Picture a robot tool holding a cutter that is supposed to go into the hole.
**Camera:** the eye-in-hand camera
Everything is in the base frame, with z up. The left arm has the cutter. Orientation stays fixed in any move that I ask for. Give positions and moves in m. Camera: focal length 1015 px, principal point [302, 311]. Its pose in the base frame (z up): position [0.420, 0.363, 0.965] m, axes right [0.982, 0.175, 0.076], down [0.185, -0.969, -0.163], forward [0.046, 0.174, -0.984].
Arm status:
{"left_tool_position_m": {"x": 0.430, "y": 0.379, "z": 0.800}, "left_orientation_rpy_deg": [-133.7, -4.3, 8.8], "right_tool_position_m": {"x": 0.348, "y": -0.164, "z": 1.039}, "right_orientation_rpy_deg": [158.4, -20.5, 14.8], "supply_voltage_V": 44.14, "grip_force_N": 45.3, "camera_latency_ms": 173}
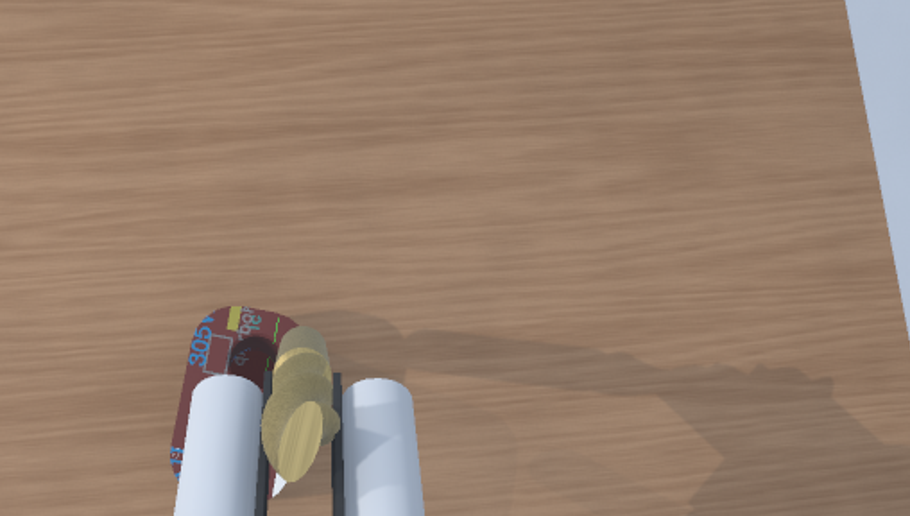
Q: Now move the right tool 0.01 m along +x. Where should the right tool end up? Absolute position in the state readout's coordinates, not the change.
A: {"x": 0.358, "y": -0.164, "z": 1.039}
